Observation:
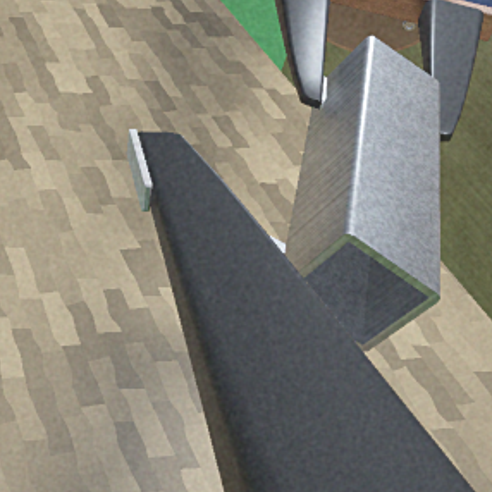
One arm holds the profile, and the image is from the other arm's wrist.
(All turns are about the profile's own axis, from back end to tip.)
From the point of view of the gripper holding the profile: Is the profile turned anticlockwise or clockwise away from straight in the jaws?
Anticlockwise

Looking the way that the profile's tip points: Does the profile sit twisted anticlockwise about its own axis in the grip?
Yes

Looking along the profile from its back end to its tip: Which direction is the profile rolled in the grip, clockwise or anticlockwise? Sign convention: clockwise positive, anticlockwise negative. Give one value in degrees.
-21

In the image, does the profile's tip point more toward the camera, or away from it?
Toward
